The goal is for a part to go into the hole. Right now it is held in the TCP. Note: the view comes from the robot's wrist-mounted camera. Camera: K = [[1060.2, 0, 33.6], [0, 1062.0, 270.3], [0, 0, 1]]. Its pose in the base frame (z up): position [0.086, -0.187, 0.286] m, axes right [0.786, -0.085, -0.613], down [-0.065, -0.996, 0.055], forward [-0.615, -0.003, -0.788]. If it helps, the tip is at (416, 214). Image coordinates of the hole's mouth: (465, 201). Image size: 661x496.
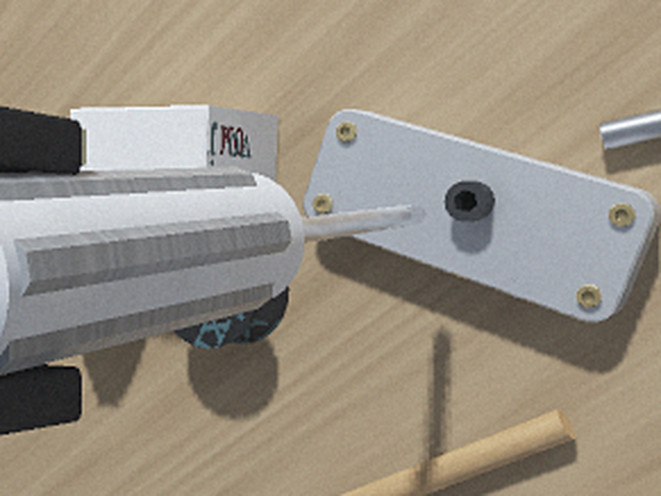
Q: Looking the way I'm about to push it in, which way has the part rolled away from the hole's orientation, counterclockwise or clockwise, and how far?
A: Counterclockwise, 20°.
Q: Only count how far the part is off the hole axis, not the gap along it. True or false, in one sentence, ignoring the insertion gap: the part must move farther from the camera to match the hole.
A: False, it must not move farther from the camera.
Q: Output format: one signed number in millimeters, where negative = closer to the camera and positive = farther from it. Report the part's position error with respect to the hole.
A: 8.0
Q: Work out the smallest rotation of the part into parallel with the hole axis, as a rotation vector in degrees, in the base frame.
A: [-2, 1, 0]
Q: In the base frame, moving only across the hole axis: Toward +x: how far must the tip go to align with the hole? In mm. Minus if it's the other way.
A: 8.1
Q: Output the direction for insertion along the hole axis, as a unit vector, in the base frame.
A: [0.00, 0.00, -1.00]
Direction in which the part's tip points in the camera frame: [0.62, -0.09, 0.78]
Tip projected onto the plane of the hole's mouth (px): (427, 213)
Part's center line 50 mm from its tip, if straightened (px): (324, 217)
